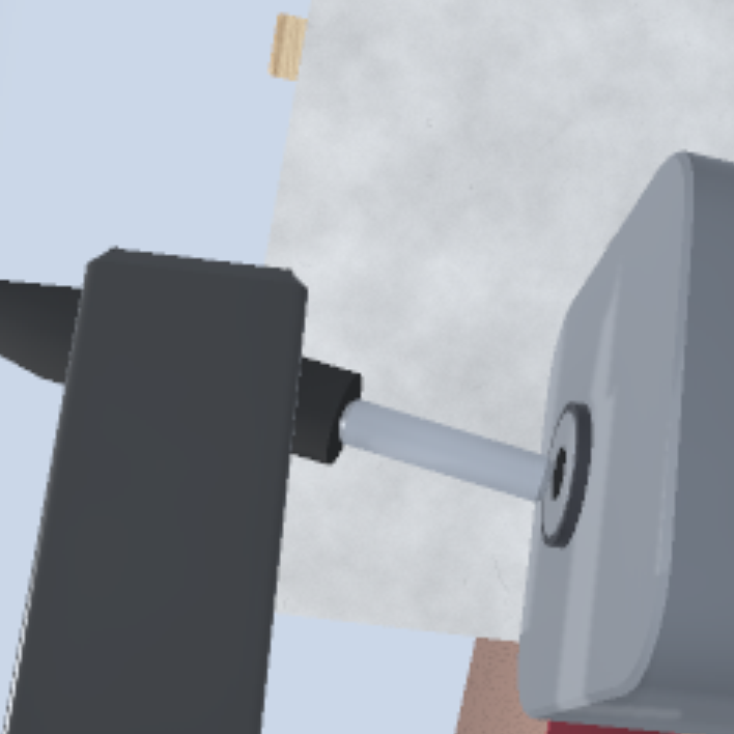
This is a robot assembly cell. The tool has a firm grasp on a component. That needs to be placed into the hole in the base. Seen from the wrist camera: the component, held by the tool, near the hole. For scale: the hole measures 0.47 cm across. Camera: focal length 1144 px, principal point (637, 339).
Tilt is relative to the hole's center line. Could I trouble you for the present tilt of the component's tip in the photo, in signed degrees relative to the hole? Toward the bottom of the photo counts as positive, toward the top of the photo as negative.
+8°
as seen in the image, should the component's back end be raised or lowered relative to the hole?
it should be lowered.
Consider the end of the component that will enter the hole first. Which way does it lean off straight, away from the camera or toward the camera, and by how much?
Toward the camera, 12°
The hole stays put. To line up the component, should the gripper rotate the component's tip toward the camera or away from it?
Rotate the tip 12° away from the camera.
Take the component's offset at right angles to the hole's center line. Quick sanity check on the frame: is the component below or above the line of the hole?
Below
